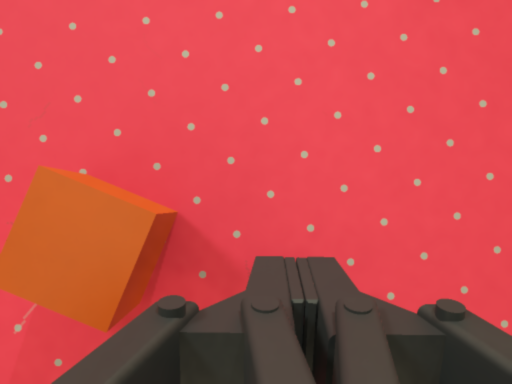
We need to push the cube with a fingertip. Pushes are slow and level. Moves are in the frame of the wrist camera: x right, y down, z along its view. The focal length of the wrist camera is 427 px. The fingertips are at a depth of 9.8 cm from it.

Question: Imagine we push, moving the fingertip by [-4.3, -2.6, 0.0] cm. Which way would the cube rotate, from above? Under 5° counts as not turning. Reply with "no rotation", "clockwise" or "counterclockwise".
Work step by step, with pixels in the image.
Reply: The push goes from [293, 297] to [105, 181].
In the image, it goes mostly left.
The center of mass is at [95, 242].
The push's line passes above the center of mass.
Pushing left, above the center of mass, turns it counterclockwise.
Answer: counterclockwise
